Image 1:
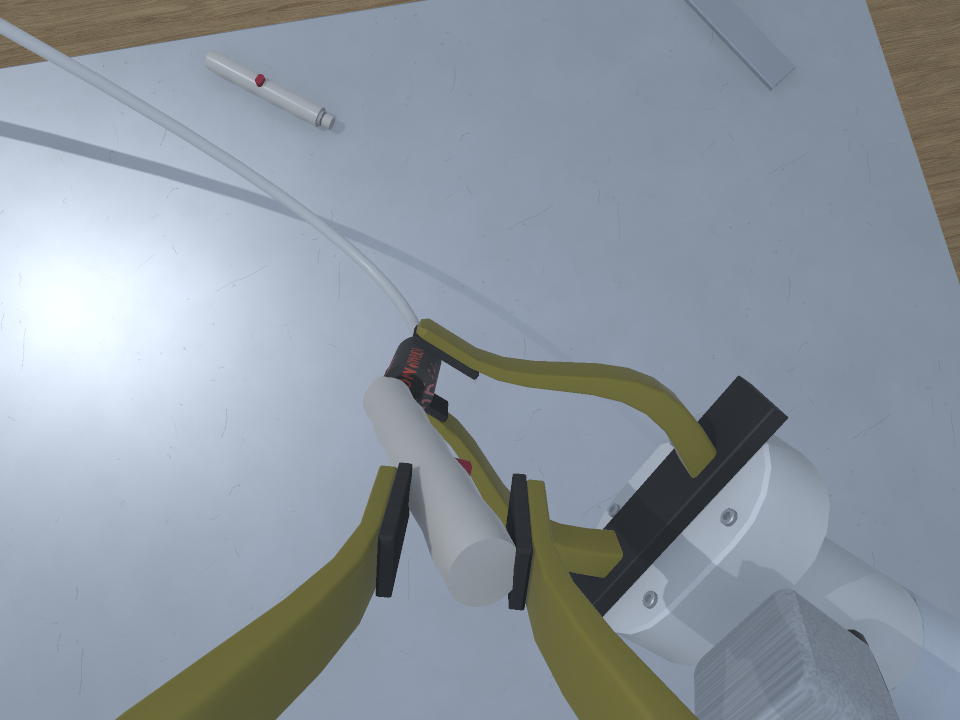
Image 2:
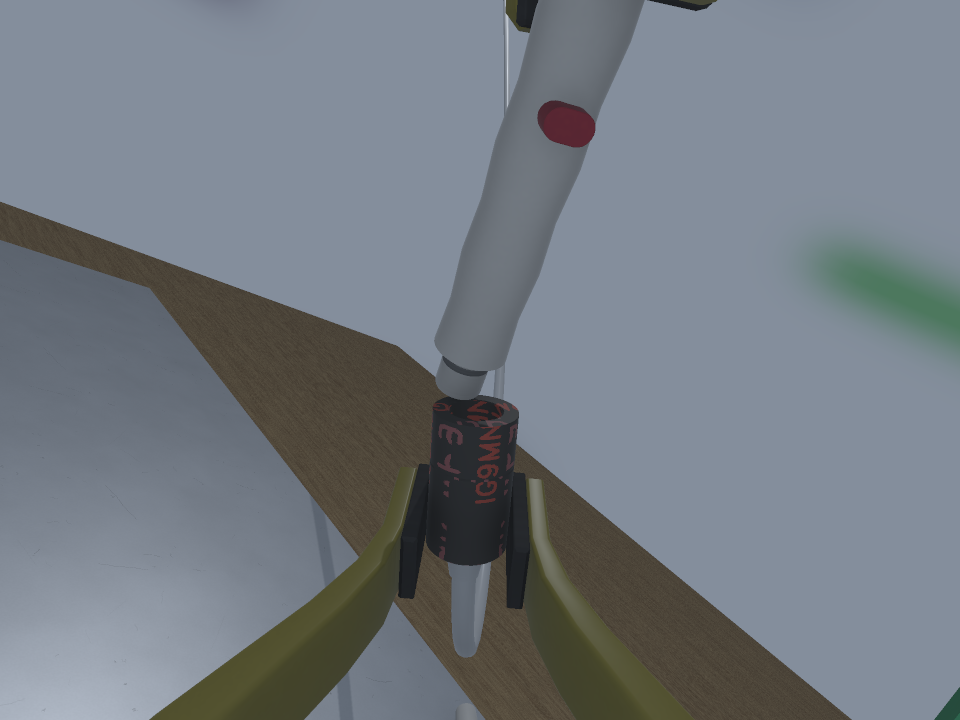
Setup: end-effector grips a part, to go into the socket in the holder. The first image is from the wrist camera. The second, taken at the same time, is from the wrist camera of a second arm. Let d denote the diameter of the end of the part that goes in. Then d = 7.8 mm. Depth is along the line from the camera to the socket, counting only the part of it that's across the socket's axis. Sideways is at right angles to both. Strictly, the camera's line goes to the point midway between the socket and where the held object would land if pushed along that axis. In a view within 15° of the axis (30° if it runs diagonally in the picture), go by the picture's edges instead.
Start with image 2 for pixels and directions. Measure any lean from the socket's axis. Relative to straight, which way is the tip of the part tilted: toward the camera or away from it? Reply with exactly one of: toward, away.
away

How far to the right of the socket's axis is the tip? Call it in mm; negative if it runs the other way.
-3

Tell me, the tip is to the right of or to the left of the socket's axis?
Left

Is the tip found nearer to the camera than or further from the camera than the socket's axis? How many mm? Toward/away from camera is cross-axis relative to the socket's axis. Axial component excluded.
Further, 6 mm

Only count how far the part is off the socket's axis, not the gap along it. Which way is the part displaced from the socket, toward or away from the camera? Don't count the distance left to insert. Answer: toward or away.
away
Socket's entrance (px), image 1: (408, 389)
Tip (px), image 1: (381, 390)
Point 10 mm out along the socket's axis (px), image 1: (402, 405)
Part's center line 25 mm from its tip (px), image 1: (402, 427)
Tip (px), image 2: (457, 385)
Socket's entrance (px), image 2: (475, 409)
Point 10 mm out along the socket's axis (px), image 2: (480, 348)
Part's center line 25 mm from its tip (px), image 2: (504, 250)
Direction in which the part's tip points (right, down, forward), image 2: [-0.28, 0.80, 0.53]
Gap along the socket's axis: 2 mm
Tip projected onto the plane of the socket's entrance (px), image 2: (456, 395)
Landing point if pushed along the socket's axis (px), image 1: (382, 387)
